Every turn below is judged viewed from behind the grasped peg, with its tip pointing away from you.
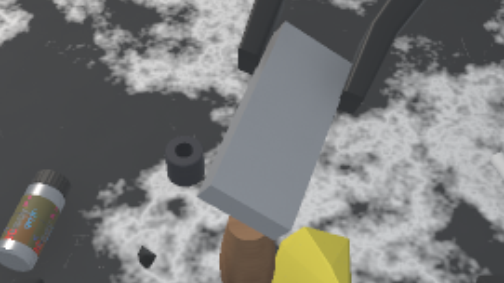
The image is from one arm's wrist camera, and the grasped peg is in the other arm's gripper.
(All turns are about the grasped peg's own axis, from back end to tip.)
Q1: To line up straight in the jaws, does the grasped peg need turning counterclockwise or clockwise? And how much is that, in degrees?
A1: Clockwise, 17 degrees
